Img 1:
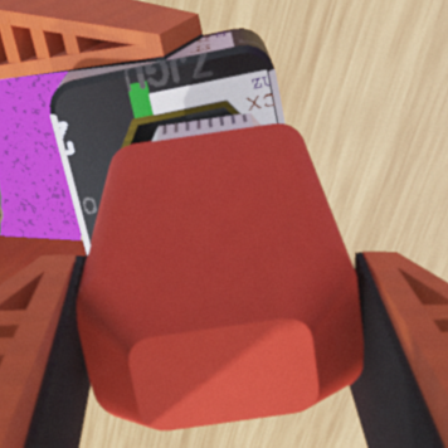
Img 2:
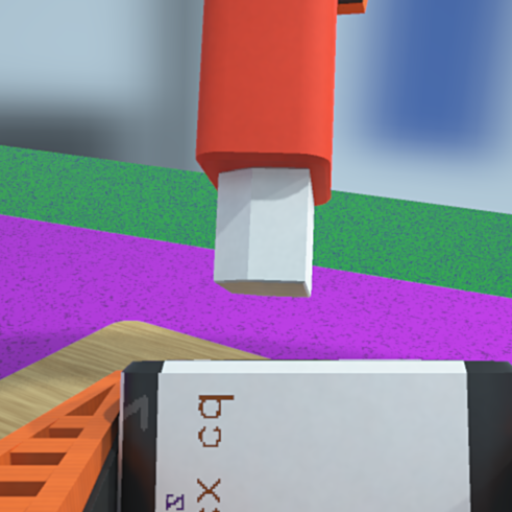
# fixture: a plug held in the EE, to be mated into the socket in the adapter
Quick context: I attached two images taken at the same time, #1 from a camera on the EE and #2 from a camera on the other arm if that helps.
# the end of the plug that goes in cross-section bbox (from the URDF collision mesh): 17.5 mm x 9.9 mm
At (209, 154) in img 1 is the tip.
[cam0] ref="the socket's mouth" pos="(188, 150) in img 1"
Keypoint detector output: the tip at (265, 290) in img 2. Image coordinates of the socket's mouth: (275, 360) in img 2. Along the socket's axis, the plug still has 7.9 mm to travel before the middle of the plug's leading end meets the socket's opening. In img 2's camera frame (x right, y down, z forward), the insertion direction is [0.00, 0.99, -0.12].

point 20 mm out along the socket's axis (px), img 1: (187, 198)
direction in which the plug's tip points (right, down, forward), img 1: [-0.02, -0.31, 0.95]
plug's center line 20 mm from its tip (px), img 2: (272, 120)
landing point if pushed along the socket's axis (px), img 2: (264, 360)
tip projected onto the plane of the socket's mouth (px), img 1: (209, 137)

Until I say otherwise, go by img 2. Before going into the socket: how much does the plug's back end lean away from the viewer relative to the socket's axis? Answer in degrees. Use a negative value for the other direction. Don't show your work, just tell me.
0

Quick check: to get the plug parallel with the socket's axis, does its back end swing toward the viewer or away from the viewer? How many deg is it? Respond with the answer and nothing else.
0°

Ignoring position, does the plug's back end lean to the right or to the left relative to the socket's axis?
right

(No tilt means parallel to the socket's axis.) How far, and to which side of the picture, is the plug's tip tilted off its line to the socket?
2° to the left

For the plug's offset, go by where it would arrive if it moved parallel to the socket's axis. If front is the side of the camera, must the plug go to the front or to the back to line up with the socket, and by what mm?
To the front, 3 mm.

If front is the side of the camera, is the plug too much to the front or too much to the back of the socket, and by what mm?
Too much to the back, 3 mm.

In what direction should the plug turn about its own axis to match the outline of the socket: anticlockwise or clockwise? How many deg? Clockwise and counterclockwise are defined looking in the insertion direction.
3° anticlockwise

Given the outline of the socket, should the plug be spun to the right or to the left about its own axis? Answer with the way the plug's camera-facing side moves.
right

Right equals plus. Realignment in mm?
1 mm

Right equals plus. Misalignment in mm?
-1 mm

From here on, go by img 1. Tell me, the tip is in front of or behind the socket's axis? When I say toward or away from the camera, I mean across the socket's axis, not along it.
in front

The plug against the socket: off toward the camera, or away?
toward the camera
